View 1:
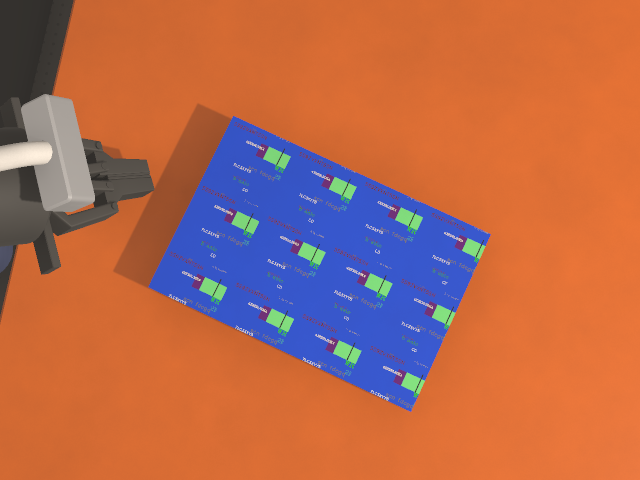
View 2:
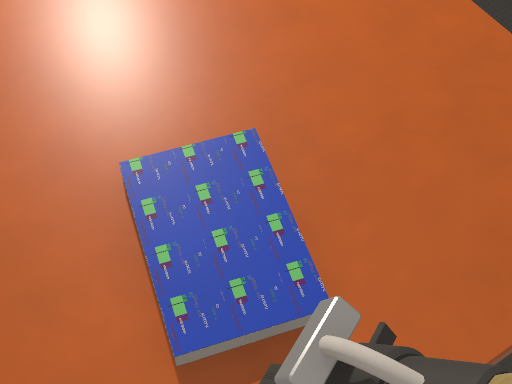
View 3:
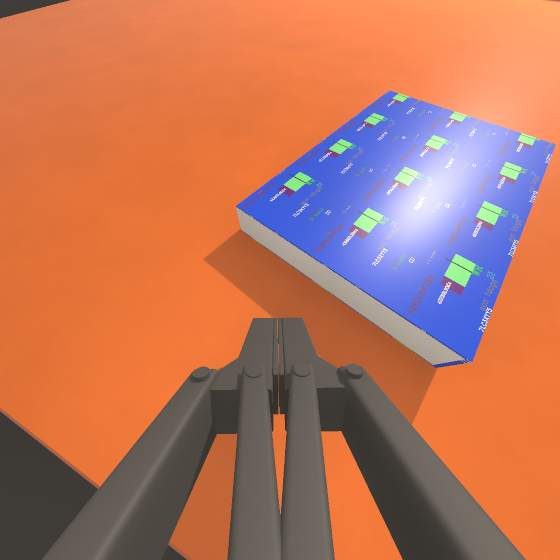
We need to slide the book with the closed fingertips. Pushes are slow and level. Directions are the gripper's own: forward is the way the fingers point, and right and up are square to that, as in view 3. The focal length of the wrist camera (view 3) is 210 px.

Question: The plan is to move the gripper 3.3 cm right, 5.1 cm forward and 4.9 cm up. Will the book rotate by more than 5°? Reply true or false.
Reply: true

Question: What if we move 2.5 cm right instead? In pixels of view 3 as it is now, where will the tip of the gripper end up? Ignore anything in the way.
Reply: (330, 332)

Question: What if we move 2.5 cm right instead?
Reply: (330, 332)
